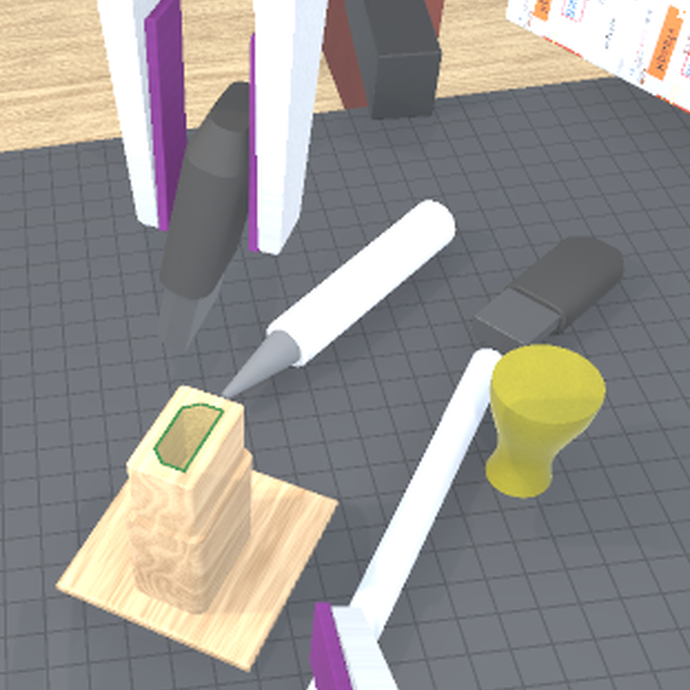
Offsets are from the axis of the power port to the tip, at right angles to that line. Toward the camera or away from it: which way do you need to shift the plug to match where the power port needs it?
Toward
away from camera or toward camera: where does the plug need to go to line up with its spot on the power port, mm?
toward camera, 10 mm
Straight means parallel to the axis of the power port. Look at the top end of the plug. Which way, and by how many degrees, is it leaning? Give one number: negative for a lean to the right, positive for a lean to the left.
-12°
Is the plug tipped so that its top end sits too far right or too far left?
right
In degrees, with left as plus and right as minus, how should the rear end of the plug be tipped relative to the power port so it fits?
+12°
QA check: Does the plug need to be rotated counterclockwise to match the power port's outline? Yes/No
No
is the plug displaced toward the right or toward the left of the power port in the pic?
toward the right
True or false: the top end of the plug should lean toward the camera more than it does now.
False
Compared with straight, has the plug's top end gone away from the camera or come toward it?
Toward
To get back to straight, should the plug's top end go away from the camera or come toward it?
Away
